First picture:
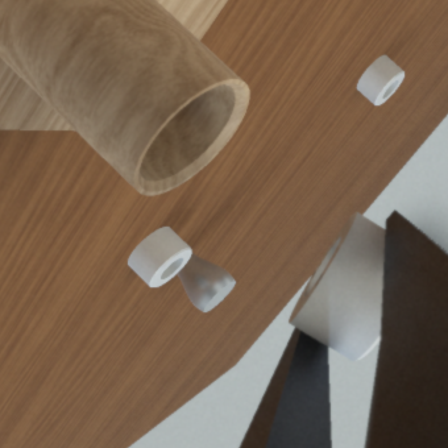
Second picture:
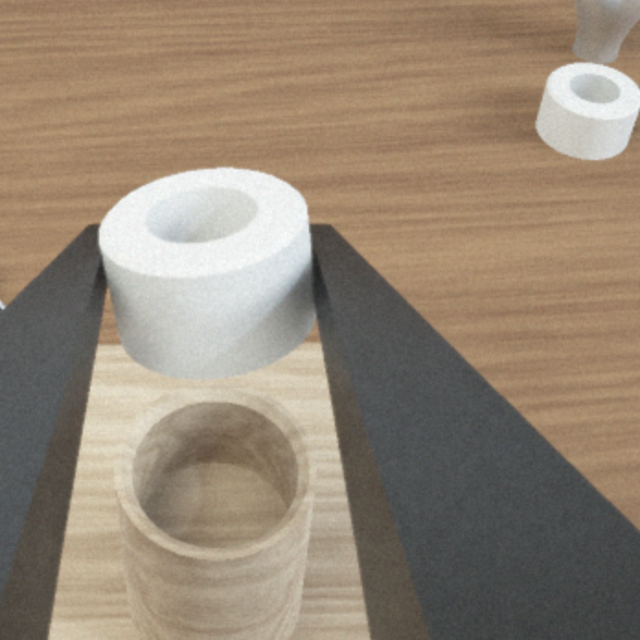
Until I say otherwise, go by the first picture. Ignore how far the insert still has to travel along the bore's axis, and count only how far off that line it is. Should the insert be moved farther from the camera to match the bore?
Yes

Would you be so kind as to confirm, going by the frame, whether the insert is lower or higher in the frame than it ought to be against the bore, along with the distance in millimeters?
Lower, 1.0 mm

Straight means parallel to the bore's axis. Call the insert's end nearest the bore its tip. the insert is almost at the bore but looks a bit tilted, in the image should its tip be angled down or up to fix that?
its tip should be angled up.

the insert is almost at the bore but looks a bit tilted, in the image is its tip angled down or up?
its tip is angled down.

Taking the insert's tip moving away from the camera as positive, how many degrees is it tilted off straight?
-11°

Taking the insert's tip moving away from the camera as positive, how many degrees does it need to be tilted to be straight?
11°

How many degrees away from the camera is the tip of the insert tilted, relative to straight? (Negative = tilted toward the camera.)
-11°
